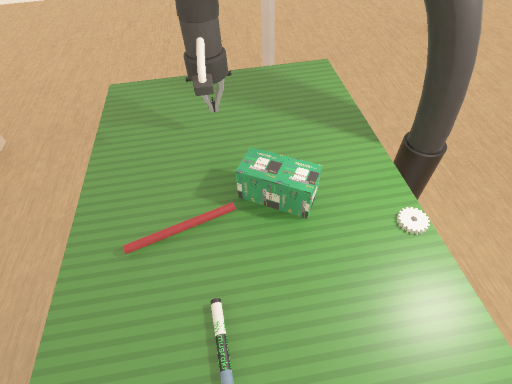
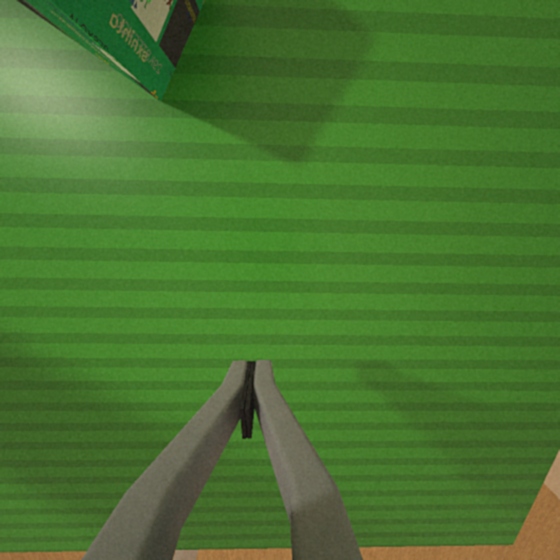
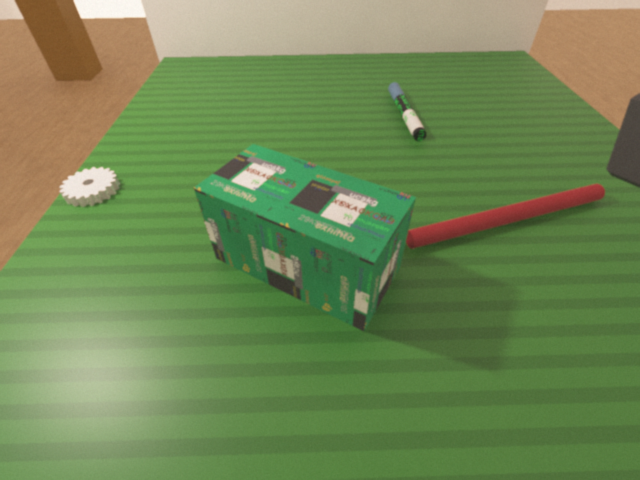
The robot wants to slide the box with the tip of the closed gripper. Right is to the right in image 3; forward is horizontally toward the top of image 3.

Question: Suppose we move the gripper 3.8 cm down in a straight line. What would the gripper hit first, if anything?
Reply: Nothing
